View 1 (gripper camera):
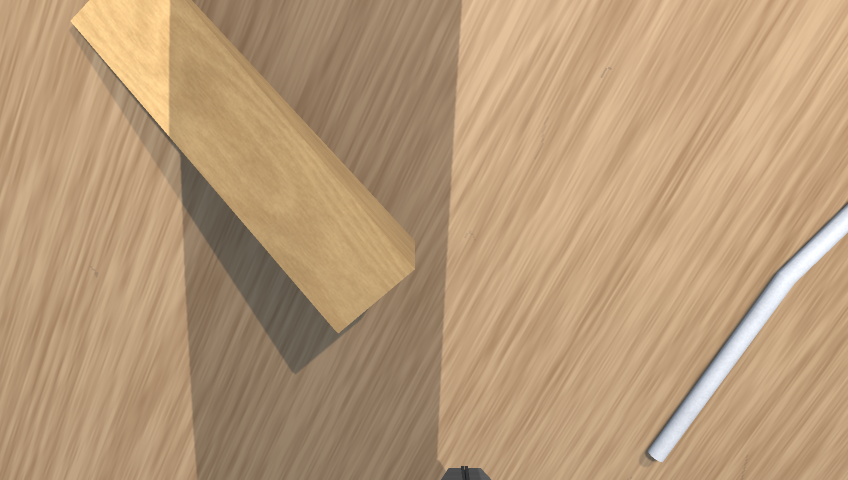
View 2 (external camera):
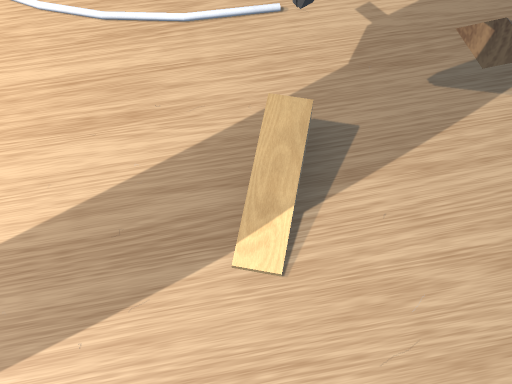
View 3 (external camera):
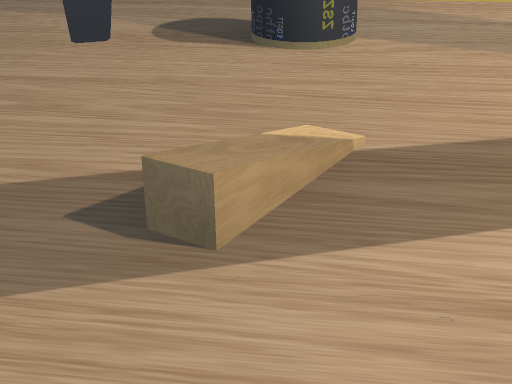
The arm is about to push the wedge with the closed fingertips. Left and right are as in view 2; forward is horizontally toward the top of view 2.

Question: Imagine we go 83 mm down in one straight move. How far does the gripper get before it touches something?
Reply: About 77 mm
